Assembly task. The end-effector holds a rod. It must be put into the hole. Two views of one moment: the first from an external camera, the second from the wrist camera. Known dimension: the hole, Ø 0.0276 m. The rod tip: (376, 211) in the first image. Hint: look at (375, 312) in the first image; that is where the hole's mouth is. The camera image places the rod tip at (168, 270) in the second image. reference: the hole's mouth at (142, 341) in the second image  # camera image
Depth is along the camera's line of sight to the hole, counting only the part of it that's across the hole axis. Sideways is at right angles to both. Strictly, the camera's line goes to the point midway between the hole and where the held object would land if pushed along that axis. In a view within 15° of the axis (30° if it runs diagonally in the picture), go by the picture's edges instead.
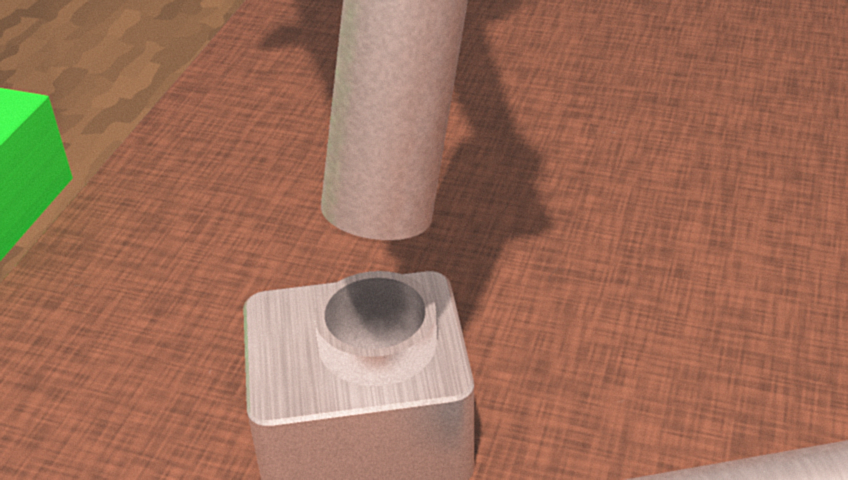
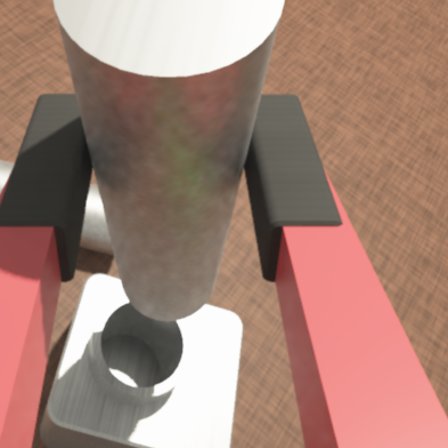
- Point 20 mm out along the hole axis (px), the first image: (370, 257)
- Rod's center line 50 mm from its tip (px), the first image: (403, 15)
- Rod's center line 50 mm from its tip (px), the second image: (168, 198)
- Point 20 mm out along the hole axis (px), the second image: (156, 320)
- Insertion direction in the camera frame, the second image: [-0.23, 0.63, 0.74]
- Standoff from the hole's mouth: 40.1 mm
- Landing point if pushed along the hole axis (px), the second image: (140, 321)
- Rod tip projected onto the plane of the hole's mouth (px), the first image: (385, 327)
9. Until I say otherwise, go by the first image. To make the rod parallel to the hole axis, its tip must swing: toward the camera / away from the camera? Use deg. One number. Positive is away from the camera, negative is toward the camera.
10.7
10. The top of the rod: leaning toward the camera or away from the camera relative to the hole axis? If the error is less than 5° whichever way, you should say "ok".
Away
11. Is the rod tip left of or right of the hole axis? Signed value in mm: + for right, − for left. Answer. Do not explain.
2.5
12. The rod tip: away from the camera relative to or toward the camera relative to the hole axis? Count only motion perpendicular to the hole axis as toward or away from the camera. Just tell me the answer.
Toward
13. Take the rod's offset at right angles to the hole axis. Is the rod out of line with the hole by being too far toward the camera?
Yes
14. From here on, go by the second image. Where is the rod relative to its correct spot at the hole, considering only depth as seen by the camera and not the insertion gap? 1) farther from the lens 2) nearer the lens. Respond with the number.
1
